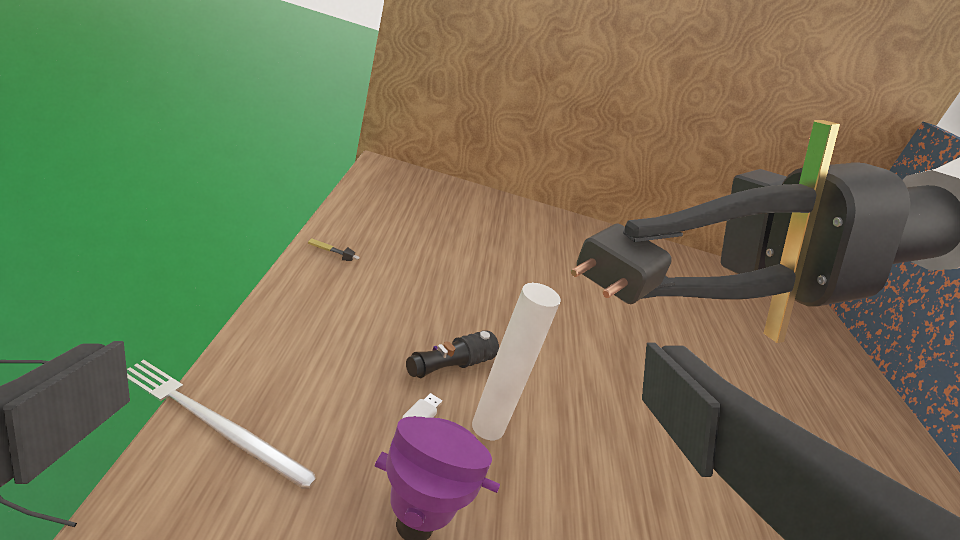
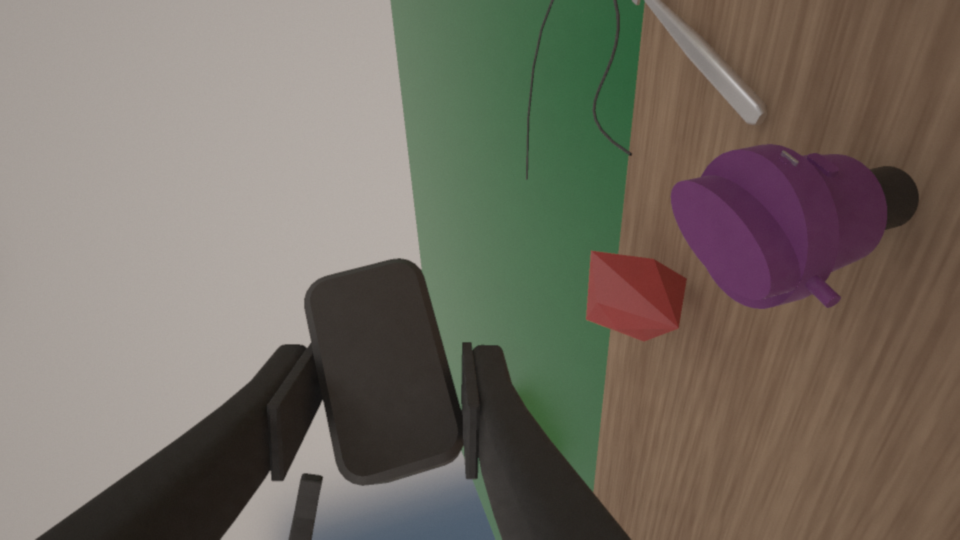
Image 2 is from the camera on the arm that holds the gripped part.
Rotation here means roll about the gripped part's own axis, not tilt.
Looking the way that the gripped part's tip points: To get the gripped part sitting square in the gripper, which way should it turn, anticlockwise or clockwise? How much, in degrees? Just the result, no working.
clockwise, 16 degrees
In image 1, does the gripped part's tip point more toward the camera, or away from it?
toward
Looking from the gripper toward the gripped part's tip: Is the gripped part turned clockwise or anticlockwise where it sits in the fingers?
anticlockwise
